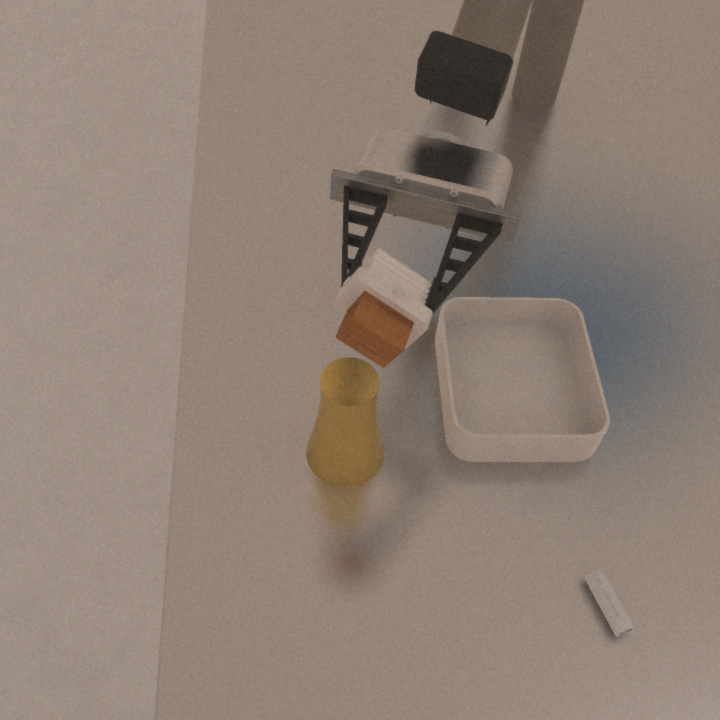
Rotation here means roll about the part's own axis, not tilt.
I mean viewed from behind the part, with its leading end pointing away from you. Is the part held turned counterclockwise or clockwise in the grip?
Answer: counterclockwise
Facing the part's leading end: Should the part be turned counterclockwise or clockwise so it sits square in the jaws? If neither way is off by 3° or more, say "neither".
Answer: counterclockwise
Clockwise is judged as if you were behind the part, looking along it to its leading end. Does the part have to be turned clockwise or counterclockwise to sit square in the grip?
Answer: clockwise
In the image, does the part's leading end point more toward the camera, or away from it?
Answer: toward
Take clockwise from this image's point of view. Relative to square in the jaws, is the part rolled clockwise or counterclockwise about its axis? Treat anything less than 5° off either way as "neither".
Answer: clockwise
